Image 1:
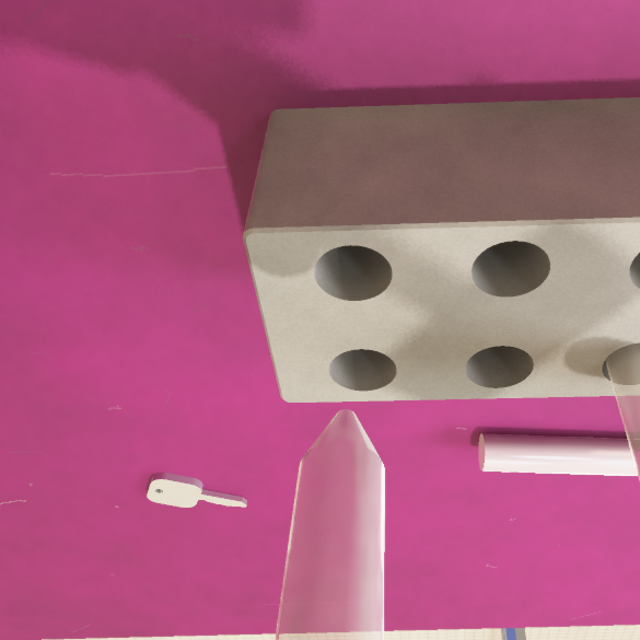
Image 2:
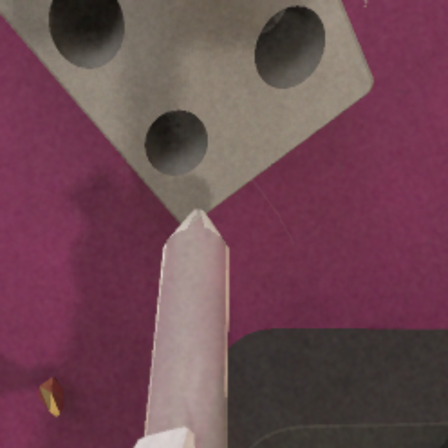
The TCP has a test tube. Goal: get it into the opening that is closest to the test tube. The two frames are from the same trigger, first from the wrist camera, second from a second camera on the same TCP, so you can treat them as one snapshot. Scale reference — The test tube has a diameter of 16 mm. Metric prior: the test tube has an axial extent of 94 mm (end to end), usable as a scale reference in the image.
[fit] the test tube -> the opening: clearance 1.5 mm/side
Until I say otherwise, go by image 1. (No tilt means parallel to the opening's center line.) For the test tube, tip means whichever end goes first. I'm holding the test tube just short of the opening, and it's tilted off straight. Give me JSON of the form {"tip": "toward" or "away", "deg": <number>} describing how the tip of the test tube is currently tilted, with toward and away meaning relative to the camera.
{"tip": "away", "deg": 11.7}
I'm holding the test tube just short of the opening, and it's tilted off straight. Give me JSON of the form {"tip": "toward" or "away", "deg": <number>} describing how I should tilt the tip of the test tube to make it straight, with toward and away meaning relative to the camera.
{"tip": "toward", "deg": 11.7}
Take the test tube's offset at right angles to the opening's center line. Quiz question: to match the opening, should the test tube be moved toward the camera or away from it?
Toward it
